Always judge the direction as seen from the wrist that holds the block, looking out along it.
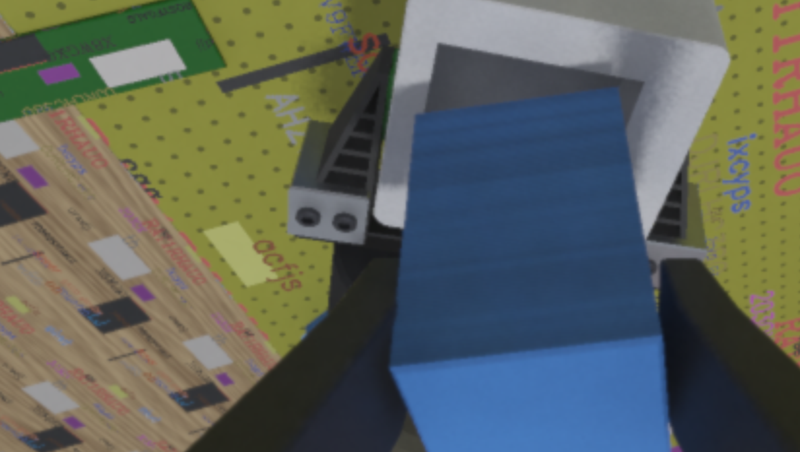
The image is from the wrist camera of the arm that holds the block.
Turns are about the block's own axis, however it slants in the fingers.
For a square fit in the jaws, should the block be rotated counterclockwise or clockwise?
clockwise
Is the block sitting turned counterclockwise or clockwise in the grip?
counterclockwise
